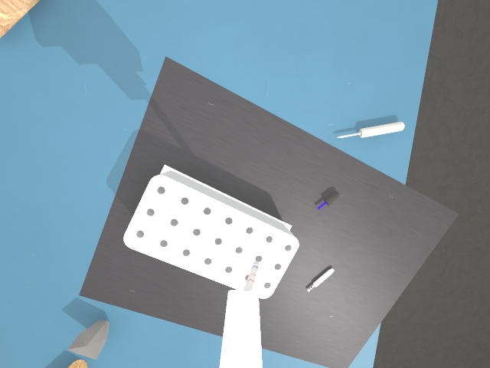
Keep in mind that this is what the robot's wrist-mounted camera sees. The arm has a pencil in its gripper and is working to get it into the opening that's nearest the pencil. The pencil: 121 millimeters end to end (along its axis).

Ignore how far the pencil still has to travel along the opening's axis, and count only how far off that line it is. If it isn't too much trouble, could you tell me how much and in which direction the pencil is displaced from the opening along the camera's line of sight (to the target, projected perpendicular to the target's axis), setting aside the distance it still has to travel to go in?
3.2 mm toward the camera
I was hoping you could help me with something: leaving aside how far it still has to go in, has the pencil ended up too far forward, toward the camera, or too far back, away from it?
forward
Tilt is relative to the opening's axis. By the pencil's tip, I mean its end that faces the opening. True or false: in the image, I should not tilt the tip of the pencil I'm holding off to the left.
False
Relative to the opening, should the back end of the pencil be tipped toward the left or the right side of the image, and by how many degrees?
Toward the right side, 10 degrees
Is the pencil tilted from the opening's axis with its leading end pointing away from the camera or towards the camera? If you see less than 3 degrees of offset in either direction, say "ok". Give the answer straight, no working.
Away
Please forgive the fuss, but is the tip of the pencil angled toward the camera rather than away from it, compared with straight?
No
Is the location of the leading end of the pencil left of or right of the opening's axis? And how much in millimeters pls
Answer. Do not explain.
Left, 4.7 mm
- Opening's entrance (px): x=258, y=259
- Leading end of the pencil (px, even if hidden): x=256, y=264
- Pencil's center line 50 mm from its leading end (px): x=251, y=281
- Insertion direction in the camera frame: [-0.13, -0.16, 0.98]
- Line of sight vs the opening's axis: 31 degrees
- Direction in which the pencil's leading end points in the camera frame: [0.14, 0.08, 0.99]
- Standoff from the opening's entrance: 13.2 mm
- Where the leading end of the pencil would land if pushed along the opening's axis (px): x=254, y=258
